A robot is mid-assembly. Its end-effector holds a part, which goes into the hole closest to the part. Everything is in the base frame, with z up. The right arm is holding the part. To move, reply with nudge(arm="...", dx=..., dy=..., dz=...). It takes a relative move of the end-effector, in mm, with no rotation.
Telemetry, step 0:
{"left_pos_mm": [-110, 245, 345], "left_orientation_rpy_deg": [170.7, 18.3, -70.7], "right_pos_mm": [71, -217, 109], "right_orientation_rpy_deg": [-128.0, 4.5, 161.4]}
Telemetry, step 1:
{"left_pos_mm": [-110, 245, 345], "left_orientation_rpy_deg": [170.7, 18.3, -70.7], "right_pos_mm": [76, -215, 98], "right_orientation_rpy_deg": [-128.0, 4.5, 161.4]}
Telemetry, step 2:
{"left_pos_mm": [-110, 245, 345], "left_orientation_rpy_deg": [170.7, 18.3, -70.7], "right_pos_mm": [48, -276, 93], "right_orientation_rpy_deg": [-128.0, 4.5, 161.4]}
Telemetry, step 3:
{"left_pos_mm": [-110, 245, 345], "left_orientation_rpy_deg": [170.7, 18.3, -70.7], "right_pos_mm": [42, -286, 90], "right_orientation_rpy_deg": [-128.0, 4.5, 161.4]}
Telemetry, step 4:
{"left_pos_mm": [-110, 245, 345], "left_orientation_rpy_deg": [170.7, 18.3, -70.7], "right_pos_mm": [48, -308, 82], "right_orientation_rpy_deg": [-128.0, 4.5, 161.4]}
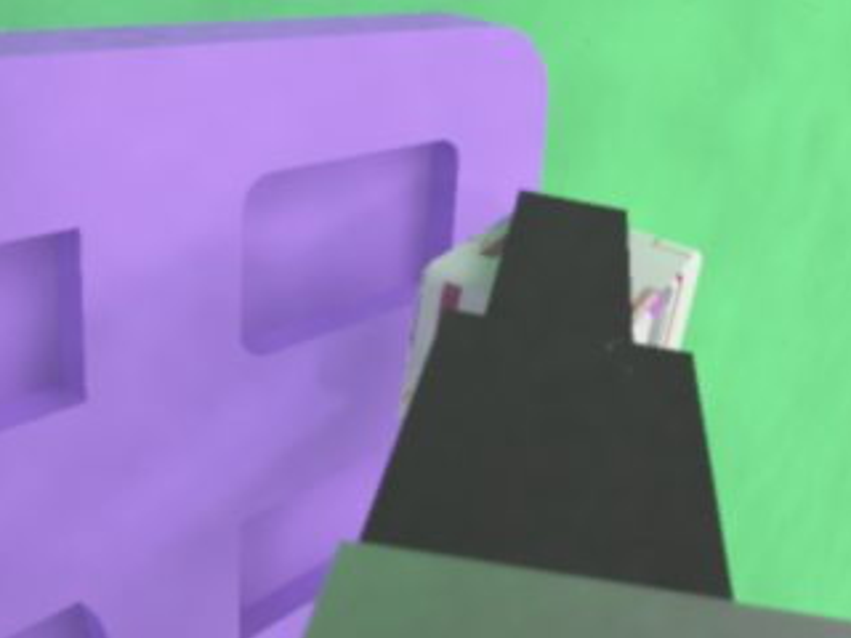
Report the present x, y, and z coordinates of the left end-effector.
[-110, 245, 345]

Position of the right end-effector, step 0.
[71, -217, 109]
